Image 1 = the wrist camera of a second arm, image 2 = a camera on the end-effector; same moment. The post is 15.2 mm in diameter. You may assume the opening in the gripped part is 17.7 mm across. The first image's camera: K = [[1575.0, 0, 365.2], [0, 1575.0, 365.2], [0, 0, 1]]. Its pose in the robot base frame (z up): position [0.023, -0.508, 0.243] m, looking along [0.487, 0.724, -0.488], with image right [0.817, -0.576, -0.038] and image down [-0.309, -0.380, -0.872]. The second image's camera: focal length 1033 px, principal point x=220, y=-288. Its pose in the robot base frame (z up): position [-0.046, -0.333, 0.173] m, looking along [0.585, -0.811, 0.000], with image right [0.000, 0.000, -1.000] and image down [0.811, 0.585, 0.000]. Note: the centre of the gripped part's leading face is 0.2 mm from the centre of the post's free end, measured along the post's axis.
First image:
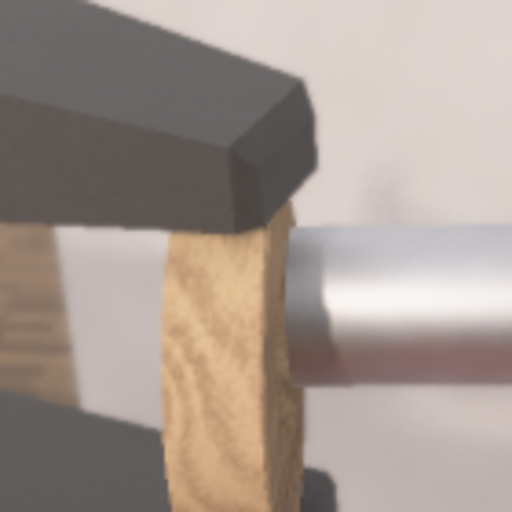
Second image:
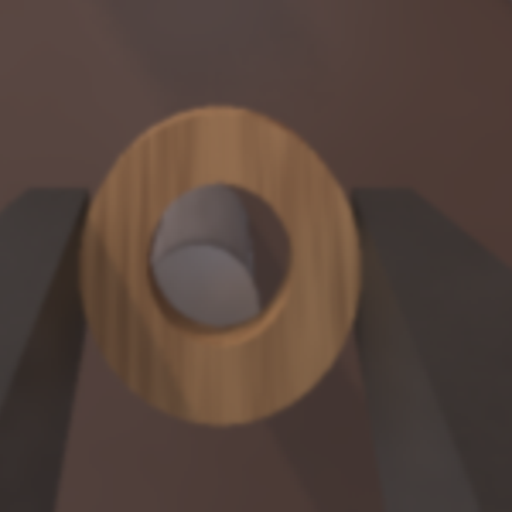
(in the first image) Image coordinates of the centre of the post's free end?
x=294, y=306

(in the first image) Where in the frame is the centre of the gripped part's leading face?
x=287, y=369

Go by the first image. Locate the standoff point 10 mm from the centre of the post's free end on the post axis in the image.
x=189, y=307

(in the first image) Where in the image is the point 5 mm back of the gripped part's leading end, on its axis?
x=232, y=369

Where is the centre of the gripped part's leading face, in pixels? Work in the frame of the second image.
x=220, y=247

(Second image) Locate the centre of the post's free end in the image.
x=199, y=311

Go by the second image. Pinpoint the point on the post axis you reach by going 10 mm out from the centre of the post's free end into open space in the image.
x=197, y=335

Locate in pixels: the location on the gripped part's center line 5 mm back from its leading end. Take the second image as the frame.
x=220, y=256

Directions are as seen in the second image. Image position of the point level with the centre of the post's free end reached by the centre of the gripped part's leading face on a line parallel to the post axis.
x=220, y=247

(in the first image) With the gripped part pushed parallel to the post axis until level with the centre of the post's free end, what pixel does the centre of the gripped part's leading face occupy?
x=288, y=369

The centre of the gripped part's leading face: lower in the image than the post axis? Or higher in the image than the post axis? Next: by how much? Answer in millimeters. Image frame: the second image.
7 mm higher

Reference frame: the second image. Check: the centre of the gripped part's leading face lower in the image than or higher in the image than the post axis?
Higher

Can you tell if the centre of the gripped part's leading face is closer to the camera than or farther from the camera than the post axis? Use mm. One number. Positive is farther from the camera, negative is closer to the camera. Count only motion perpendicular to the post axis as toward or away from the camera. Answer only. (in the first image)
-5

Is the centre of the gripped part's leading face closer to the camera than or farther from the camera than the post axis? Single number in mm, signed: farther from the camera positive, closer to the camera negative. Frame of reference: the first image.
-5
